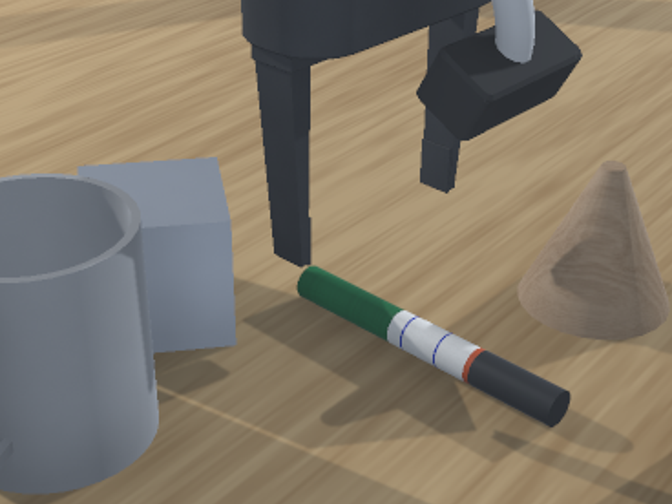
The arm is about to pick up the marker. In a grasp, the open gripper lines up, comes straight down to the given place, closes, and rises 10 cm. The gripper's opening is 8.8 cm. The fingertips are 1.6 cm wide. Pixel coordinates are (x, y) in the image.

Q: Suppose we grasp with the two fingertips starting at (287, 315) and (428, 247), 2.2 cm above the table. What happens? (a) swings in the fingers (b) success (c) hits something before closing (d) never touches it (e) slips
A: d
